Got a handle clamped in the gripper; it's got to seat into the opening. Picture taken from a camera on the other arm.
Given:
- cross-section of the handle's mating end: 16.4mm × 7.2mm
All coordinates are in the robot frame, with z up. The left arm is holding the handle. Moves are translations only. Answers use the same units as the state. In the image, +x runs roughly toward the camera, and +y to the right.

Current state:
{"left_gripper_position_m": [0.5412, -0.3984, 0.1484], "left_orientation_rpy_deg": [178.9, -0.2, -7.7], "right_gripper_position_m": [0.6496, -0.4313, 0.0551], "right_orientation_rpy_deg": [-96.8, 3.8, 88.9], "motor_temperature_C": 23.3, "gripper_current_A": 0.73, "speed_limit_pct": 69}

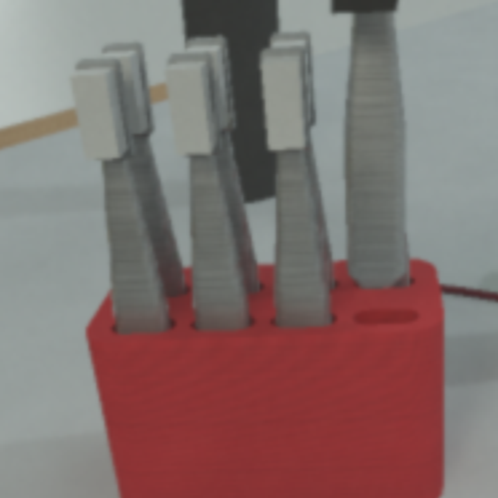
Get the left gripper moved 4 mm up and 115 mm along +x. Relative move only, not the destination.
[0.1150, 0.0000, 0.0040]
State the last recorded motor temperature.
23.3 C
